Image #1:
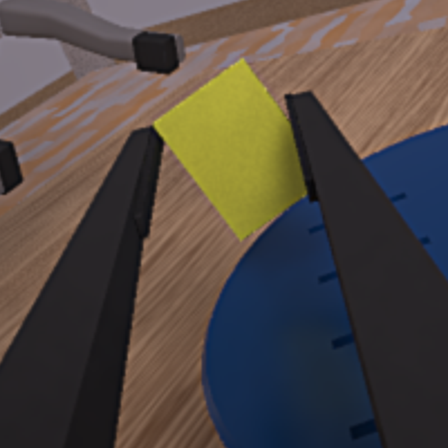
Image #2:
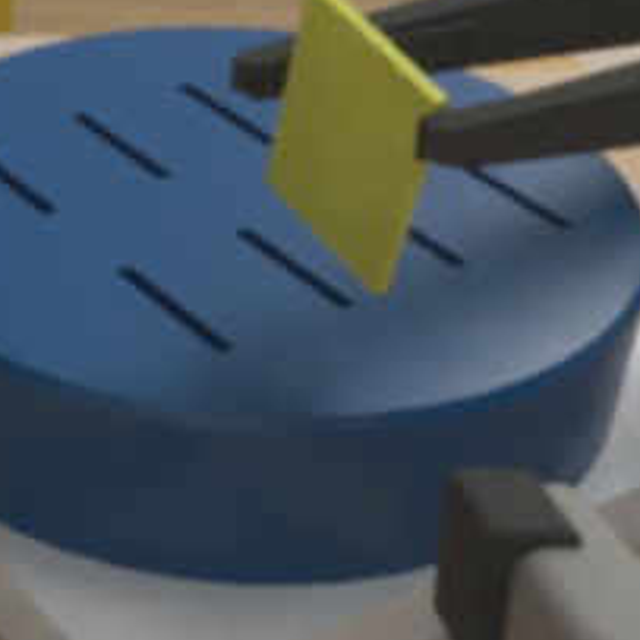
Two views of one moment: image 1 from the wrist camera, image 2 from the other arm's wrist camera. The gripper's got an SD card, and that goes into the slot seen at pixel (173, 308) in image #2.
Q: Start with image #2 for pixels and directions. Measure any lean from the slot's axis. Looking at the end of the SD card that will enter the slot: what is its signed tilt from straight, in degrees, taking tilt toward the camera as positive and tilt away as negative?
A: -15°
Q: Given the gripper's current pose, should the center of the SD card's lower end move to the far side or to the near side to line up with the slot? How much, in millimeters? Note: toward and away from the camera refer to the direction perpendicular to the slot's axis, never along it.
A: far side, 1.4 mm
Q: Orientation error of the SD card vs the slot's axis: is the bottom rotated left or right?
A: left
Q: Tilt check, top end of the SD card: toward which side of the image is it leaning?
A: Right
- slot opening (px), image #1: [357, 213]
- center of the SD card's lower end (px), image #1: [285, 208]
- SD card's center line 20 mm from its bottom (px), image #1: [230, 135]
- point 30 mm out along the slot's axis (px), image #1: [311, 101]
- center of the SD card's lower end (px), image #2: [324, 235]
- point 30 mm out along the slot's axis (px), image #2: [189, 106]
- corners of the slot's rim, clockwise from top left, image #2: [114, 270], [130, 265], [235, 347], [219, 353]
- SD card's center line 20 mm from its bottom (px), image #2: [356, 118]
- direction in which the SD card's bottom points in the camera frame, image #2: [-0.04, 0.56, 0.83]
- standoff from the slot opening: 14.2 mm
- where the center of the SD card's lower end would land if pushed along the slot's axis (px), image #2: [311, 326]
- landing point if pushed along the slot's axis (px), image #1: [309, 263]
